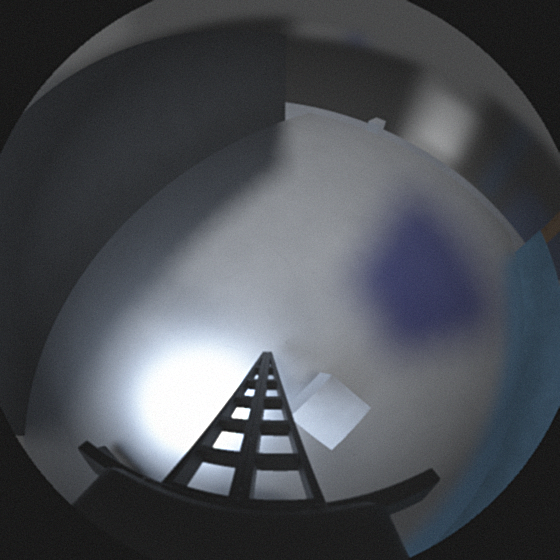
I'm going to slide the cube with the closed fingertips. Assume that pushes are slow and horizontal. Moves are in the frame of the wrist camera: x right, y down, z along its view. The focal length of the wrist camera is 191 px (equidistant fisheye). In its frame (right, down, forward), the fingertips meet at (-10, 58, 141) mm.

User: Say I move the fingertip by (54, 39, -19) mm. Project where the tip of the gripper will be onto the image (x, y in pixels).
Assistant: (337, 405)

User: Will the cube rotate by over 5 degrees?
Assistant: Yes
